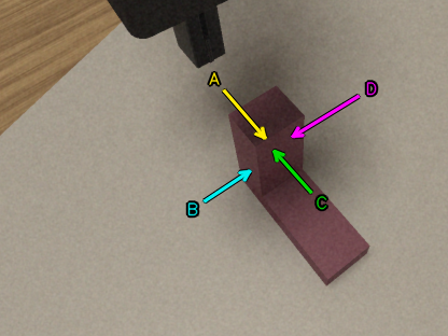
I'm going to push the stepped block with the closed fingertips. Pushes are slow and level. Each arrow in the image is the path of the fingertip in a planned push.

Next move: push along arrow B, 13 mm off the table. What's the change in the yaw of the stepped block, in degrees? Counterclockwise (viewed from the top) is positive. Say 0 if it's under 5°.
-13

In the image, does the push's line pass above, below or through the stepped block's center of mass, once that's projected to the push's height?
Above it

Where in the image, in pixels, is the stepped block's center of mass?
(284, 175)

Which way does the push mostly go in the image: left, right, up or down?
right

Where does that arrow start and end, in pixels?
From (204, 200) to (249, 171)
